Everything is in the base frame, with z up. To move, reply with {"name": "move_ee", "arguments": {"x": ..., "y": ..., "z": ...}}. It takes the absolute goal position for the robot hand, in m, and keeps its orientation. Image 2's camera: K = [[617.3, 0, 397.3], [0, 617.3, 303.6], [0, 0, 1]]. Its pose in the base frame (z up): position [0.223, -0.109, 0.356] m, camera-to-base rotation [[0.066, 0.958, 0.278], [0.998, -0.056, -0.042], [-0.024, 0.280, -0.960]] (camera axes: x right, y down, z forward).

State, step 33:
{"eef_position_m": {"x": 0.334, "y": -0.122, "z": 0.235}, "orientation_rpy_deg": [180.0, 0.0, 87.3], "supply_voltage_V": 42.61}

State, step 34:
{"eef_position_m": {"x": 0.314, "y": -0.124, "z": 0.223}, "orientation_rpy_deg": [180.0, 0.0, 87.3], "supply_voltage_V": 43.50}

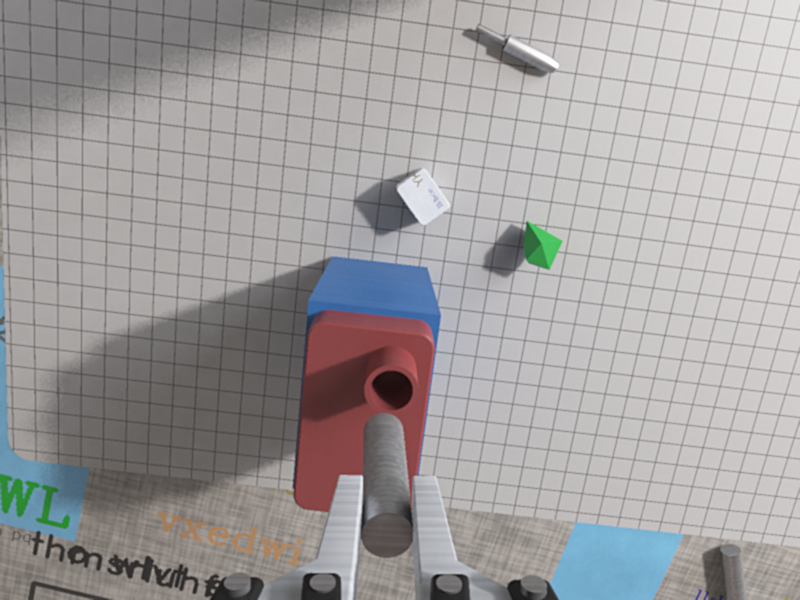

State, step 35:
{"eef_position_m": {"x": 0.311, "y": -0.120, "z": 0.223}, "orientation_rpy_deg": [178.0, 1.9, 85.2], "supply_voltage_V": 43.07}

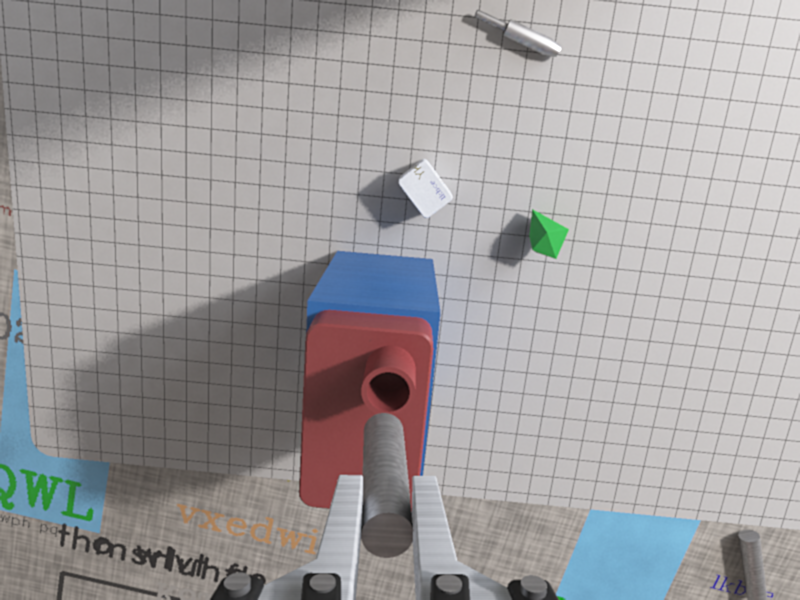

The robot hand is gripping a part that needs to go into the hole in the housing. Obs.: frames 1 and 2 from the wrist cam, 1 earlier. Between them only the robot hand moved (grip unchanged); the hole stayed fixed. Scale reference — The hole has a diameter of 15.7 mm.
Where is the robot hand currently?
{"x": 0.311, "y": -0.120, "z": 0.223}
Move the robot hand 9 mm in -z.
{"name": "move_ee", "arguments": {"x": 0.311, "y": -0.120, "z": 0.214}}
